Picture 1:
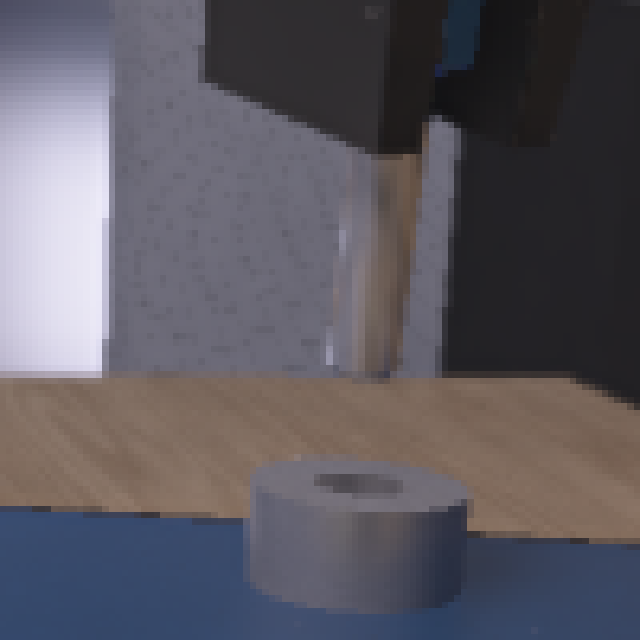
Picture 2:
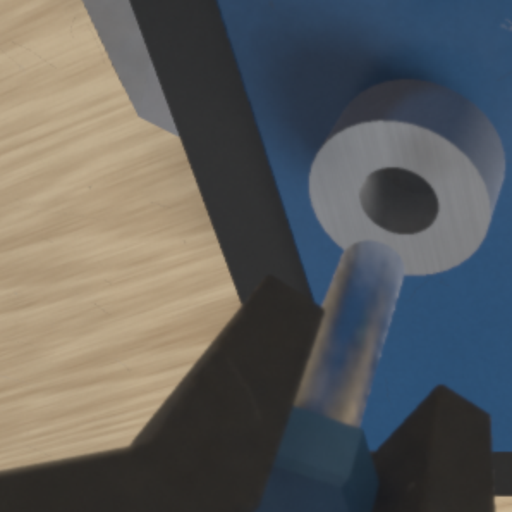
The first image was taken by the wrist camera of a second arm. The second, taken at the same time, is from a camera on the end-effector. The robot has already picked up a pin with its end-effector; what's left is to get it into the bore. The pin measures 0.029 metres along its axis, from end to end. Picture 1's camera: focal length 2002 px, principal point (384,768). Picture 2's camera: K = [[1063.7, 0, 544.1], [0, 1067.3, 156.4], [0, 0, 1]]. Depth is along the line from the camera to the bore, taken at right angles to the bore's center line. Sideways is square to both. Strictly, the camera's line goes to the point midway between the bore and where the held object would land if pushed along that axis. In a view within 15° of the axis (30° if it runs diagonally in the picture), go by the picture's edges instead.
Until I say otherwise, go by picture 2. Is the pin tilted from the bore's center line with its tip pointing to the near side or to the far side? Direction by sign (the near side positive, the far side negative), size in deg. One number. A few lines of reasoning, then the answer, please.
If it were straight, the pin would be seen about 42° from end-on
It's seen about 37° from end-on
Its rear end leans 42 - 37 = 5° to the near side, so its tip points to the far side
Final answer: -5

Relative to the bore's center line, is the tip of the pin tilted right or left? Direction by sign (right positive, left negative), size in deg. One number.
-3

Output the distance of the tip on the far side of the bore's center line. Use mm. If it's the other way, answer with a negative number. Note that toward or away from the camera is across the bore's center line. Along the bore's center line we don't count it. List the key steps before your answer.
Picture 2: tip at (373,263), bore at (399,201)
Picture 1: tip at (361,373), bore at (361,483)
Let g be the gap along the axis, d the offset away from picture 2's camera, and s the offset to the right in picture 2
s ≈ 0.2 mm
In picture 2 it looks 6.0 mm out along the axis: 0.62 g + 0.79 d = 6.0
In picture 1 it looks 8.7 mm out along the axis: 0.97 g + 0.11 d - 0.2 s = 8.7
Solving: g = 8.9 mm, d = 0.6 mm
Final answer: 0.6

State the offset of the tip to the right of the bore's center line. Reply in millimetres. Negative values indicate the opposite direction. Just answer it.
0.2
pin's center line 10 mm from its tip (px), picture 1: (376,247)
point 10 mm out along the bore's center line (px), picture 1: (370,360)
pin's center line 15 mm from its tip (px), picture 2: (335,374)
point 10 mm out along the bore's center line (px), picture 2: (370,265)
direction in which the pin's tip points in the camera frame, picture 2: [0.06, -0.49, 0.87]
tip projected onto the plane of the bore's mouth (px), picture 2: (399,206)
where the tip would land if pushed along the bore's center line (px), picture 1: (353,483)
